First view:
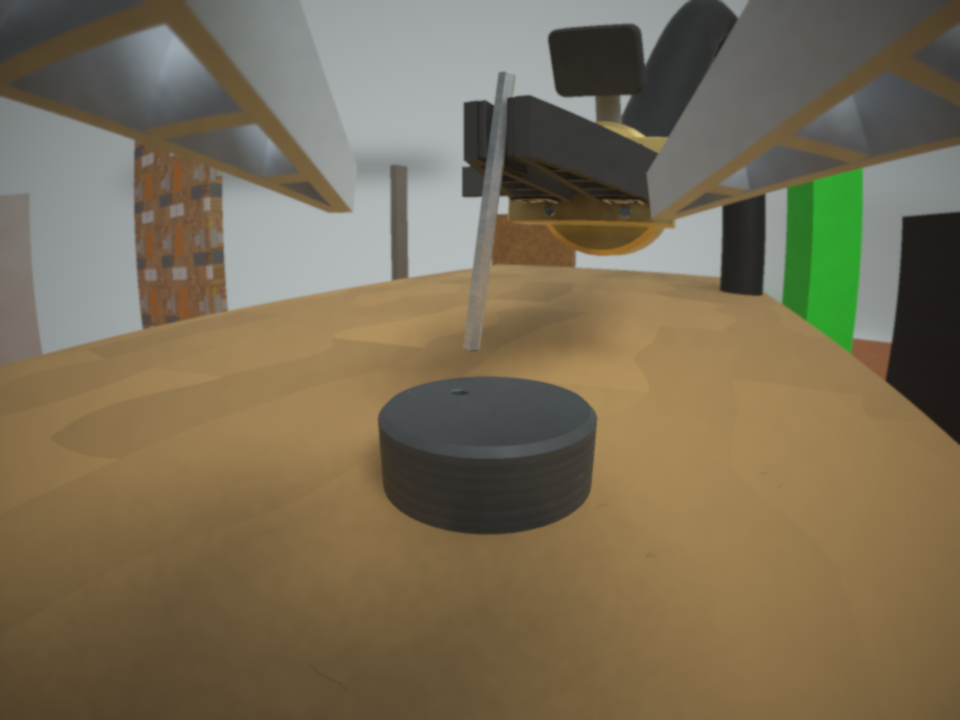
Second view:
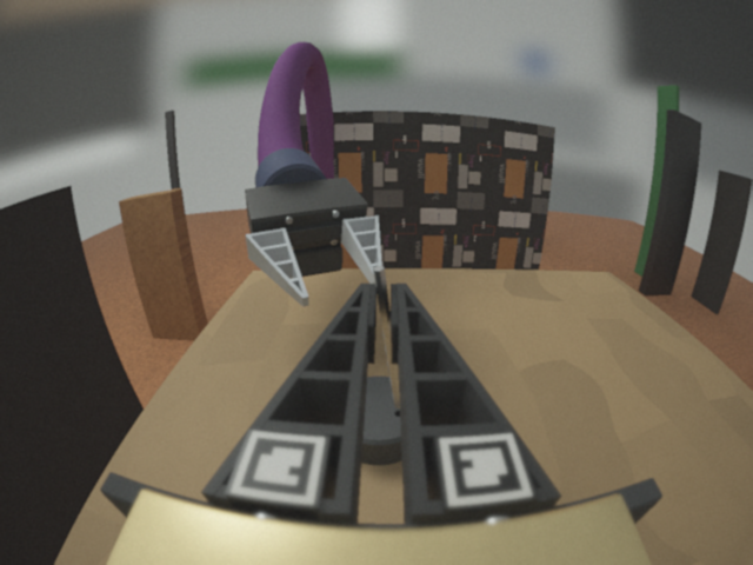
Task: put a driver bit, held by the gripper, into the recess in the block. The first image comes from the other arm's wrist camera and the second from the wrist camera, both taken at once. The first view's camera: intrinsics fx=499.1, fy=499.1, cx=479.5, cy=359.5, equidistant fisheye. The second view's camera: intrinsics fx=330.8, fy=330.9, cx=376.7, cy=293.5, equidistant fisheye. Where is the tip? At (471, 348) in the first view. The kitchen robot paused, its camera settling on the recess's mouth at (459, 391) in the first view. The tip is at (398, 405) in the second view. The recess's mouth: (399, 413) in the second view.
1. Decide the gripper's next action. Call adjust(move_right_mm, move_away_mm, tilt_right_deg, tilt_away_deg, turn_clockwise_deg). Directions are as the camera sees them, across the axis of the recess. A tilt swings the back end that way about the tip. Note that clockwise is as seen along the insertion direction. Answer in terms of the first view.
adjust(-3.1, -4.2, -7, 3, -8)
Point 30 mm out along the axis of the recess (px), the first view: (458, 278)
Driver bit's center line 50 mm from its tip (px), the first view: (495, 160)
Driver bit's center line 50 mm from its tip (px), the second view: (386, 321)
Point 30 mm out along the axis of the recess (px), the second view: (401, 369)
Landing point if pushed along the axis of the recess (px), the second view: (397, 420)
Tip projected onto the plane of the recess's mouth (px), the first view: (471, 387)
